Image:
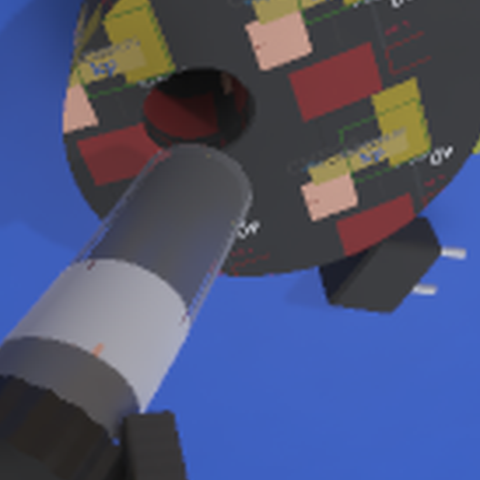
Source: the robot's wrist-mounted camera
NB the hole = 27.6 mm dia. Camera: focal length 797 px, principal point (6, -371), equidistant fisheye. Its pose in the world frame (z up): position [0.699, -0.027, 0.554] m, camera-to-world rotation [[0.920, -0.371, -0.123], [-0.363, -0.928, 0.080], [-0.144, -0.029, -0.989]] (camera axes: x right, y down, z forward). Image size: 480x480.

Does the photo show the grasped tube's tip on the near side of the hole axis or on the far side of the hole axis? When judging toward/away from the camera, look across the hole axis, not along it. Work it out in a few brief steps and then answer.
Tip at (196, 188), hole at (197, 115)
Gap along the axis ≈ 22.6 mm
Pushed straight in, it lands at (190, 136)
Its miss has a component of 19.8 px to the far side
Scale that way ≈ 3.11 px/mm
Offset = 19.8 / 3.11 = 6.4 mm
=> far side
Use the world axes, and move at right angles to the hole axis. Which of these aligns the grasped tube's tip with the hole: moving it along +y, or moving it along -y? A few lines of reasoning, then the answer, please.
Move right ≈ 2.2 mm, along [0.98, -0.20, 0.00]
Move to the far side ≈ -6.4 mm, along [-0.20, -0.98, 0.00]
y: 2.2 × -0.2 + -6.4 × -0.98 = 5.8 mm
=> +y
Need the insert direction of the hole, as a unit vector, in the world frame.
[0.00, 0.00, -1.00]
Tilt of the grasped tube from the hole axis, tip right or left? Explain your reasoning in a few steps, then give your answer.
Tip at (196, 188)
50 mm back along its center line: (112, 321)
If it were straight, that would be at (210, 345)
The difference has a component of 95.7 px left
At about 5.74 px/mm, that's 95.7 / 5.74 = 16.7 mm
Its tail end leans asin(16.7 / 50) = 20° that way, so its tip points right
=> right
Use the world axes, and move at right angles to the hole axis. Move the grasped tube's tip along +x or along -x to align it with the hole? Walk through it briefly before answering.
Move right ≈ 2.2 mm, along [0.98, -0.20, 0.00]
Move to the far side ≈ -6.4 mm, along [-0.20, -0.98, 0.00]
x: 2.2 × 0.98 + -6.4 × -0.2 = 3.4 mm
=> +x
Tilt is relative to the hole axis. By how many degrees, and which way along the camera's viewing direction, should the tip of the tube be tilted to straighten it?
8° toward the camera
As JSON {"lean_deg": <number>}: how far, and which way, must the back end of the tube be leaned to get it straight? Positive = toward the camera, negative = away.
{"lean_deg": -8}
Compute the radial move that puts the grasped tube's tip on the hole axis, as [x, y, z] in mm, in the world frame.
[3.5, 5.8, 0.0]
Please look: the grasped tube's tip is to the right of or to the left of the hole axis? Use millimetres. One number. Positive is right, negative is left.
-2.2
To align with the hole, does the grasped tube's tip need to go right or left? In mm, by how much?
2.2 mm right
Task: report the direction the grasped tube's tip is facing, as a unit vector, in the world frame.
[0.30, -0.19, -0.93]
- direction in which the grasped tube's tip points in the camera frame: [0.48, 0.10, 0.87]
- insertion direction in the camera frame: [0.14, 0.03, 0.99]
